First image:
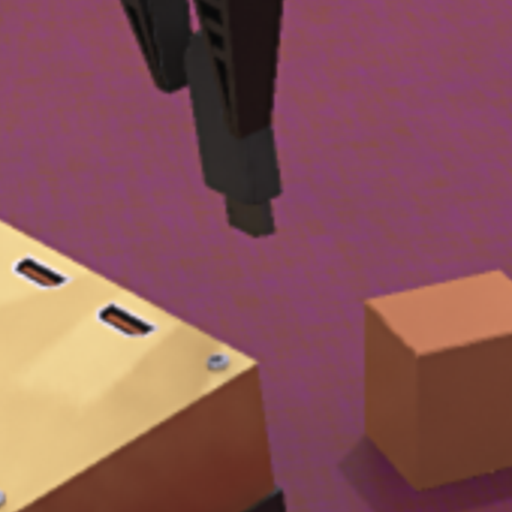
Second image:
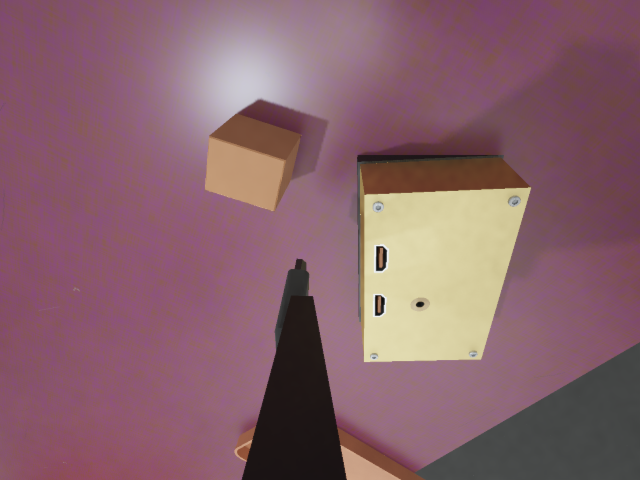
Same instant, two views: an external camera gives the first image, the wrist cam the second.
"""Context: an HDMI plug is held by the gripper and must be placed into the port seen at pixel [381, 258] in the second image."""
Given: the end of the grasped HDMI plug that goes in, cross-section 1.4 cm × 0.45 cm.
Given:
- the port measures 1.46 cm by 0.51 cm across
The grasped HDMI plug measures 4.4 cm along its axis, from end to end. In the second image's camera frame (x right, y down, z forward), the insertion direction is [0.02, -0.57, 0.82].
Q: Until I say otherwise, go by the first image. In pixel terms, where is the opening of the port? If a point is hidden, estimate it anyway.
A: (124,321)
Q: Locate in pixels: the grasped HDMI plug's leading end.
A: (249,228)
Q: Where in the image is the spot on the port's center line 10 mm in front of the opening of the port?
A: (117,280)
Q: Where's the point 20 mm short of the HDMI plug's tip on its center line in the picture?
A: (235,142)
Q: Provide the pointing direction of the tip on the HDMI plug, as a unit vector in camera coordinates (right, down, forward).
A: [0.12, 0.95, 0.29]
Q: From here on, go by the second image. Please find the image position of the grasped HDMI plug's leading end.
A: (301,269)
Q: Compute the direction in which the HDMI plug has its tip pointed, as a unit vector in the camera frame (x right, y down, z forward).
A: [0.09, -0.67, 0.73]
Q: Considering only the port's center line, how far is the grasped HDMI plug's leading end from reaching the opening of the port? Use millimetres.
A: 3.6 mm
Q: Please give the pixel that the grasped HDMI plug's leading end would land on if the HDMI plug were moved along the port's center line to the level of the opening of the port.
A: (302,264)
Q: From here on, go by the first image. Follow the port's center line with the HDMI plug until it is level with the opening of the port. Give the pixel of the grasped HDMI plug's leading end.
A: (251,242)
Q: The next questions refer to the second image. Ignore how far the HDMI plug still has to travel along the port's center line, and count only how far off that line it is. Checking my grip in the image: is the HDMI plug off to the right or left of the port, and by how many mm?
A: Left, 36.3 mm
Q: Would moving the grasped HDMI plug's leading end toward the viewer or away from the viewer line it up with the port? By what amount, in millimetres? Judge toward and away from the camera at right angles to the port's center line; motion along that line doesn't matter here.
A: Toward, 2.1 mm
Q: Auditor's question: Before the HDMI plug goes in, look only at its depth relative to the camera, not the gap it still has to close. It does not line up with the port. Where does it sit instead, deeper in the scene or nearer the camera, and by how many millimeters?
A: Deeper in the scene, 2.1 mm
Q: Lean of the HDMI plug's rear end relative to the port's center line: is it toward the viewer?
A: No
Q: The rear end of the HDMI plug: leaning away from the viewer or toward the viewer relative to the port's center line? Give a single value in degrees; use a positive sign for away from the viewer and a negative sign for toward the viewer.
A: 8
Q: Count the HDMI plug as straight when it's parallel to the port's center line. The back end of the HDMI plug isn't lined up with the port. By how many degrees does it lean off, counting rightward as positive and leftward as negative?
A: -4°
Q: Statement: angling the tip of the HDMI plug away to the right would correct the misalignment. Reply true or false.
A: false
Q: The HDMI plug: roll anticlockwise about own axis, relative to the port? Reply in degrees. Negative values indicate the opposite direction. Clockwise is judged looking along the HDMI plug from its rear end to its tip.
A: -7
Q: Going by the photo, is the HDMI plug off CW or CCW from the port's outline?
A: It's off 7° CW.
